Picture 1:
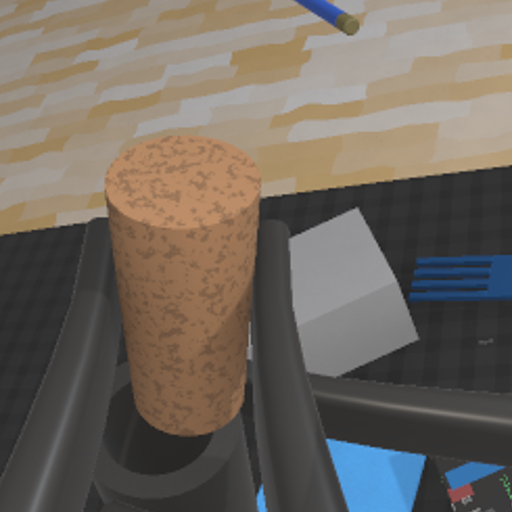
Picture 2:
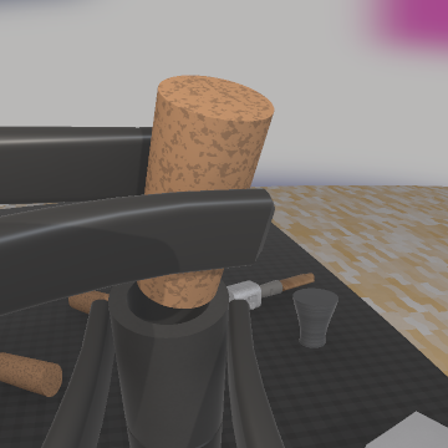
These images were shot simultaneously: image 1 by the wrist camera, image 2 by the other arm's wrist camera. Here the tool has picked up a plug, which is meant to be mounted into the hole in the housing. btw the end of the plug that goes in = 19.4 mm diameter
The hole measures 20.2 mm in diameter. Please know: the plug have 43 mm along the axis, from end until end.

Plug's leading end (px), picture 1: (188, 392)
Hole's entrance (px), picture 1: (157, 422)
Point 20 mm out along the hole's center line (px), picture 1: (136, 358)
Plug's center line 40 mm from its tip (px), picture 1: (182, 195)
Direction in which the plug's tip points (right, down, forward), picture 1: [-0.03, 0.74, 0.67]
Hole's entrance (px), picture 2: (168, 296)
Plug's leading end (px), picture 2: (177, 280)
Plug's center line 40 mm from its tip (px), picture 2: (213, 110)
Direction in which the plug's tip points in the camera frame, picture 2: [-0.18, 0.68, 0.71]
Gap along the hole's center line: 9.8 mm
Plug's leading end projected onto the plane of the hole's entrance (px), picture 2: (178, 313)
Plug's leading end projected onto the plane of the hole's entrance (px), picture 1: (196, 421)
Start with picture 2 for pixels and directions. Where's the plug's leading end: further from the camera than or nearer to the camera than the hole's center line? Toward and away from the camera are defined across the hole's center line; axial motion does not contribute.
Nearer
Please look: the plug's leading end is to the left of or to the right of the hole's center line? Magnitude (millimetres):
Right, 2.1 mm
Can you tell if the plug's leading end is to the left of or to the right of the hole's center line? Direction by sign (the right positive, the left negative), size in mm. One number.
2.1
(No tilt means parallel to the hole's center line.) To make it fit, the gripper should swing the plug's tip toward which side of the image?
Right
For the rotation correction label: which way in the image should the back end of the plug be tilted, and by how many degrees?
Left, 10°
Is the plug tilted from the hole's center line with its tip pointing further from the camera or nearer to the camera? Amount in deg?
Further, 3°
